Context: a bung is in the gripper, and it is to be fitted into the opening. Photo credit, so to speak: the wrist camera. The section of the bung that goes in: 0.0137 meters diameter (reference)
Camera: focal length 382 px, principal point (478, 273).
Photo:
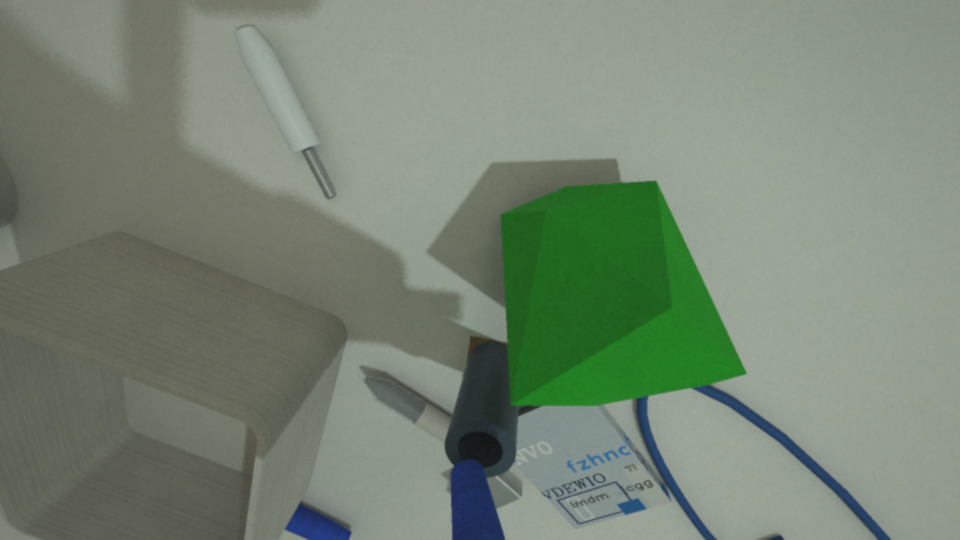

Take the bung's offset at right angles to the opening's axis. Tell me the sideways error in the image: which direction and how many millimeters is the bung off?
Left, 3 mm
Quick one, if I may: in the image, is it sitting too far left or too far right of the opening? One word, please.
left
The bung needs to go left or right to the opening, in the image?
Right
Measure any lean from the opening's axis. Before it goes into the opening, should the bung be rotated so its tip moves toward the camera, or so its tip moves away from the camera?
It should be rotated so its tip moves toward the camera.
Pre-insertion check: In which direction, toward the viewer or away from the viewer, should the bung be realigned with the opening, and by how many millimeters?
Toward the viewer, 7 mm
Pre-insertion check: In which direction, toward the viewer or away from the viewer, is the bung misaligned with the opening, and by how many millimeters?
Away from the viewer, 7 mm
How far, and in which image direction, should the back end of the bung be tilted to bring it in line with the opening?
17° to the left
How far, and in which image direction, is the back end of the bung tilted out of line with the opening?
17° to the right
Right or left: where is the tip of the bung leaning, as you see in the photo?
left
